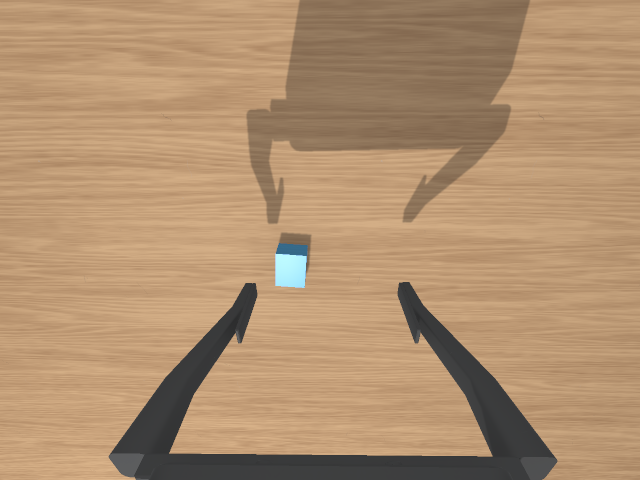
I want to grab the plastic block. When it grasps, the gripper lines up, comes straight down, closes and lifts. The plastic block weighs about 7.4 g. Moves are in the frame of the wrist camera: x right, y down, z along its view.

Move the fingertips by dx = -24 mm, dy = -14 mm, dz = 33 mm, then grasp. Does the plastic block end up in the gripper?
Yes.

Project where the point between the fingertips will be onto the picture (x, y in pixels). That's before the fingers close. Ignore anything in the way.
(291, 260)

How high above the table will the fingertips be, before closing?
9 mm
